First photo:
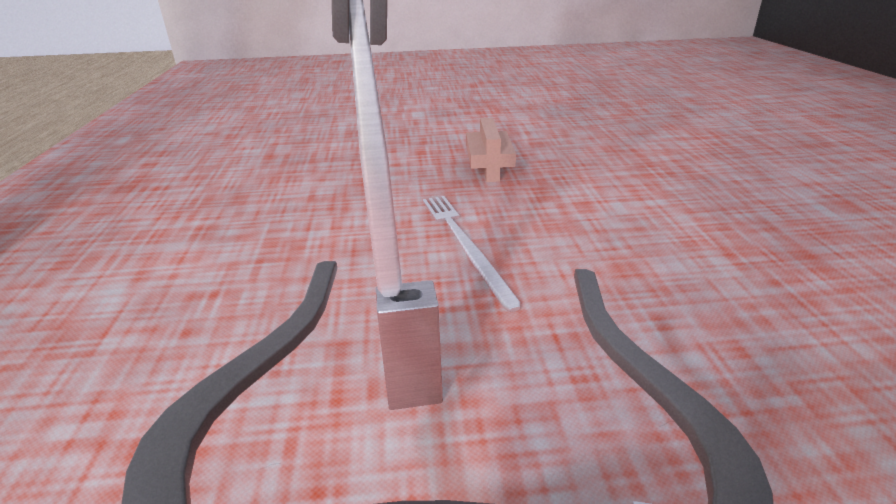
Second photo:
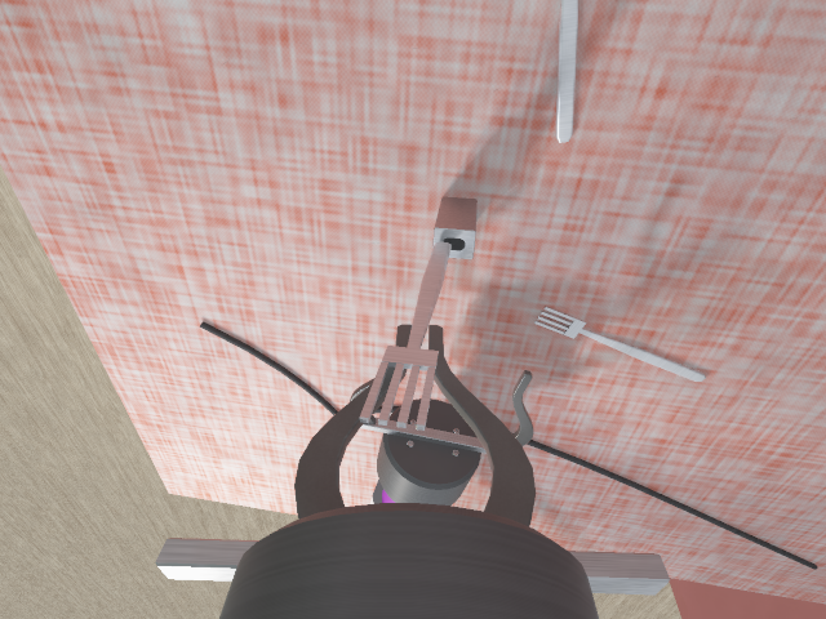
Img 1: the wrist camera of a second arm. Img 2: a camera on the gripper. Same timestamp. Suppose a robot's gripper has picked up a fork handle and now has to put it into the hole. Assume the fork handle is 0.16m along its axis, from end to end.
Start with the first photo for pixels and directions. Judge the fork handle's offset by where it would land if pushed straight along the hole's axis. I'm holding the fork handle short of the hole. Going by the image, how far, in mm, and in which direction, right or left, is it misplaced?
6.5 mm, left
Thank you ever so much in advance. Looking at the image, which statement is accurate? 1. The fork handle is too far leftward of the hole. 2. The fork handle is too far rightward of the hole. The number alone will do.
1
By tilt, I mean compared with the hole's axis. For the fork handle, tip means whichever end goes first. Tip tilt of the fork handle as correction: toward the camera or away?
As correction, the tip should be tilted 7° away from the camera.
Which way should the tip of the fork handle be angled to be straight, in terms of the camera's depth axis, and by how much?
Away from the camera, 7°
